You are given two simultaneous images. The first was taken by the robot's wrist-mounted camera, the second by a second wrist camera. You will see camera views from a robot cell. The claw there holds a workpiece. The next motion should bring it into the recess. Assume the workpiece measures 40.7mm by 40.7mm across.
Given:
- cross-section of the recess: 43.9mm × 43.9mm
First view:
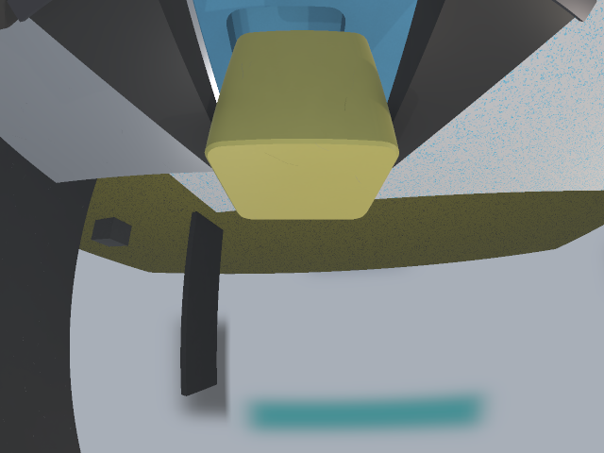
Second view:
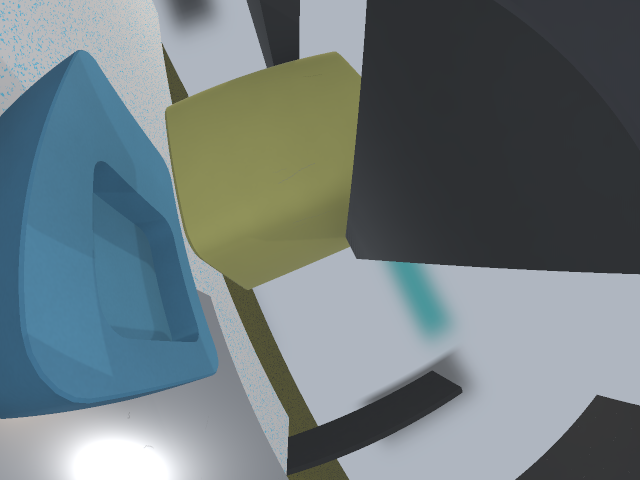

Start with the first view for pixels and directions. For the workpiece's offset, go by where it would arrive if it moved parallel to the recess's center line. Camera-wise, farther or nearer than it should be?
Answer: Nearer
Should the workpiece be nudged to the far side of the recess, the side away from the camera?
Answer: Yes
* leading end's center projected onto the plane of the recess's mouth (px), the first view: (302, 49)
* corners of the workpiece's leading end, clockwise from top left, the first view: (236, 34), (367, 34), (350, 117), (253, 117)
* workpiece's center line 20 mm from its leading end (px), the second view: (277, 175)
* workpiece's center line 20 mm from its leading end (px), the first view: (302, 119)
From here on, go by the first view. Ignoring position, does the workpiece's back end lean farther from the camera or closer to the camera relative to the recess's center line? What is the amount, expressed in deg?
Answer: 0.0°
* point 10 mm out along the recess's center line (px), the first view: (285, 67)
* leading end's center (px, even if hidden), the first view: (302, 79)
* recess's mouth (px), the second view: (147, 259)
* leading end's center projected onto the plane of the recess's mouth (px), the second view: (140, 236)
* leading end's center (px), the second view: (204, 205)
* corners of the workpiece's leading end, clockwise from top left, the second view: (163, 104), (213, 185), (247, 290), (188, 250)
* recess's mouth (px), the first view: (286, 53)
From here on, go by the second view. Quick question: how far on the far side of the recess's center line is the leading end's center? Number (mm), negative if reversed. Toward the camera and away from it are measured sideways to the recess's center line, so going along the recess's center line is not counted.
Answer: 1.7
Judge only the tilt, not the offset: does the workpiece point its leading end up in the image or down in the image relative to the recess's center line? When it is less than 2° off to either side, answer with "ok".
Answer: ok
